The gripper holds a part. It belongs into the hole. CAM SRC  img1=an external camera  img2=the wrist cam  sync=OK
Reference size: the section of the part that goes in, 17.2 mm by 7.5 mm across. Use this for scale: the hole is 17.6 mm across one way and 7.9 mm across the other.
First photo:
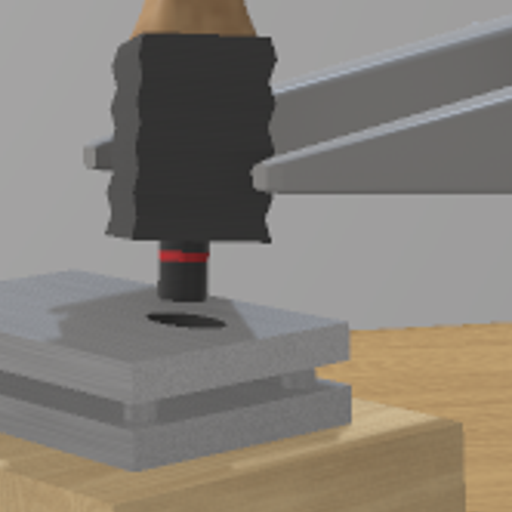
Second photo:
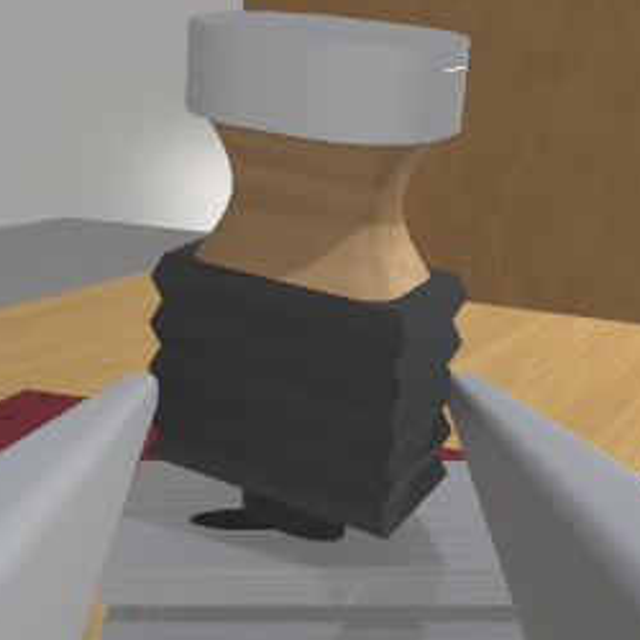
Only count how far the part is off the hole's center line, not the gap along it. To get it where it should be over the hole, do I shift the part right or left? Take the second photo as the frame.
left
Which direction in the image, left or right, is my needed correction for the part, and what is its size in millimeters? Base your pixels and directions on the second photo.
Left, 6.7 mm
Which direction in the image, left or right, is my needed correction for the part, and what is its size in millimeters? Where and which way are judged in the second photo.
Left, 6.7 mm
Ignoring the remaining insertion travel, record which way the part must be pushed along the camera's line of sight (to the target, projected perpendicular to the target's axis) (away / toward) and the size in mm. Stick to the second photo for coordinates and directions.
Away, 4.6 mm
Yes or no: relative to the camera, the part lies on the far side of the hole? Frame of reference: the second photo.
No
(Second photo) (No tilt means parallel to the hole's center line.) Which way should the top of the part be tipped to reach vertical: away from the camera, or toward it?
away
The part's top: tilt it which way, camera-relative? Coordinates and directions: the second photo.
Away from the camera.
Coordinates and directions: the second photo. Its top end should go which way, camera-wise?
Away from the camera.
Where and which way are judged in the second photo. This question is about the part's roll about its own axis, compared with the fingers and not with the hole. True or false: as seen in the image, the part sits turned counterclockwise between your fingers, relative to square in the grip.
False
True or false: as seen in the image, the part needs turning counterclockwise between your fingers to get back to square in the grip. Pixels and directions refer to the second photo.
True
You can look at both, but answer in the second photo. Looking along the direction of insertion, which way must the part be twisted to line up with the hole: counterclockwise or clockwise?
counterclockwise
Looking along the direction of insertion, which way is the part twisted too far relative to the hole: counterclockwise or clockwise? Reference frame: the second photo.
clockwise
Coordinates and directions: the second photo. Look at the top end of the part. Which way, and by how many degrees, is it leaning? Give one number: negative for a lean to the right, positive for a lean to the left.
-4°
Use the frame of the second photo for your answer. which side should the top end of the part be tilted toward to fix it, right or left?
left
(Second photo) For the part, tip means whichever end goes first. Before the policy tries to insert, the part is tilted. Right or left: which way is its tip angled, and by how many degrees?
Left, 4 degrees
